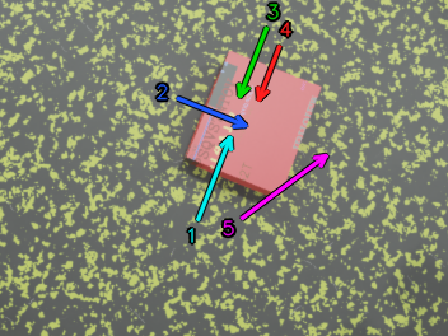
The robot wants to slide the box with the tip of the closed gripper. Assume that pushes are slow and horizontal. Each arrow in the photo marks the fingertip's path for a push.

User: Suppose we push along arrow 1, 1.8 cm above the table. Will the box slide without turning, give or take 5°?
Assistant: No
